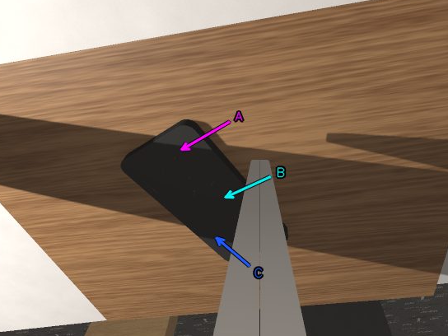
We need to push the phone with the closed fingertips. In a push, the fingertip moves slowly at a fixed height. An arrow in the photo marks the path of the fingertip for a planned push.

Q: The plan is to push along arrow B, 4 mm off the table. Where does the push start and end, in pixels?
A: From (269, 176) to (225, 197)

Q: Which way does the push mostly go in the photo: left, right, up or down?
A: left

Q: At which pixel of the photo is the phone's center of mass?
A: (212, 201)

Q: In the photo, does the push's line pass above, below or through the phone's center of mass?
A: Through it

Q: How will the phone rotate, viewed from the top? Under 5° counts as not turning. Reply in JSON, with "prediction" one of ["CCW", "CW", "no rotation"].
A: {"prediction": "no rotation"}
